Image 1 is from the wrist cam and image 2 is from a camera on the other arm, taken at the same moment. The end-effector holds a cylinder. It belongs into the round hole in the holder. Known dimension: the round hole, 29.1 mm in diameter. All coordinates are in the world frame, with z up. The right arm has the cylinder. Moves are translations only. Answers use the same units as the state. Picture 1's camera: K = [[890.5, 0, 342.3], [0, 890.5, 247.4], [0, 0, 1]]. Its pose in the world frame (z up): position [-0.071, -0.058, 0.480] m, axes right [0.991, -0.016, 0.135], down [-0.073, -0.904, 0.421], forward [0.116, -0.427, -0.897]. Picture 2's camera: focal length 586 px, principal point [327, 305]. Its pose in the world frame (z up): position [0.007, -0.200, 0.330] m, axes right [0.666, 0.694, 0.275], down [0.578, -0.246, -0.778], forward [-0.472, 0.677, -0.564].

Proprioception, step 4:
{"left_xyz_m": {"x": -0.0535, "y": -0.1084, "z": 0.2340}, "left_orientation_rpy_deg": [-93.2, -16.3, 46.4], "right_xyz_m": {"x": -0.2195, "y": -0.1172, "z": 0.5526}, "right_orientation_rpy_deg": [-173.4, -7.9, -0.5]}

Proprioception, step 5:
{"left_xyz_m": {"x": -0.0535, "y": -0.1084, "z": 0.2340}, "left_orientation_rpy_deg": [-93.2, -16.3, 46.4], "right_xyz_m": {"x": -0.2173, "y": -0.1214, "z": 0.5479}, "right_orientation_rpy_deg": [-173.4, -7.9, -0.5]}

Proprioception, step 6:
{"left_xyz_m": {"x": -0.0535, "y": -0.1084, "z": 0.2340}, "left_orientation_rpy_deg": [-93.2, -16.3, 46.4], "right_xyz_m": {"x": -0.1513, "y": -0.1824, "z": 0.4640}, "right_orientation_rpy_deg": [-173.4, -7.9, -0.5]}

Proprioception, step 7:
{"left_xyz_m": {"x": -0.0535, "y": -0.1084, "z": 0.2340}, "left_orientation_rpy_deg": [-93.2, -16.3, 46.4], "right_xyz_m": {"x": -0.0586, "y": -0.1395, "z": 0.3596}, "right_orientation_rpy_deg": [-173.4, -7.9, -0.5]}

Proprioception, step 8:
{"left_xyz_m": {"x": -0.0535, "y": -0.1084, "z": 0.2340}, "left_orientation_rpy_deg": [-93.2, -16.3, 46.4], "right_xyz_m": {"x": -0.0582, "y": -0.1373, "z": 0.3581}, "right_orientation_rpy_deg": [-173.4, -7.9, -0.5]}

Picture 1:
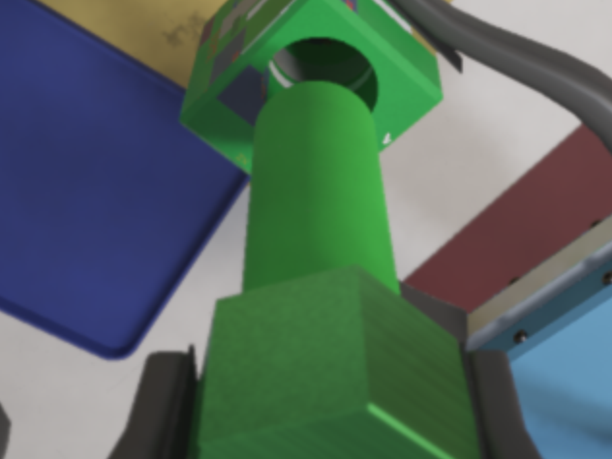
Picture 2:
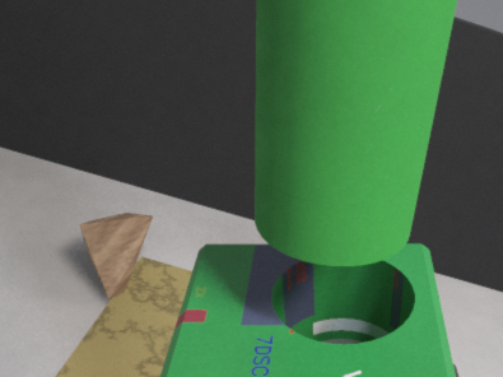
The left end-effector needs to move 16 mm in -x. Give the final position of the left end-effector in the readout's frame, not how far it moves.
{"x": -0.0695, "y": -0.1084, "z": 0.2340}

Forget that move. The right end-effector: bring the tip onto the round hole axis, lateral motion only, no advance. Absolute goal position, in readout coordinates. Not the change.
{"x": -0.0574, "y": -0.1353, "z": 0.3588}
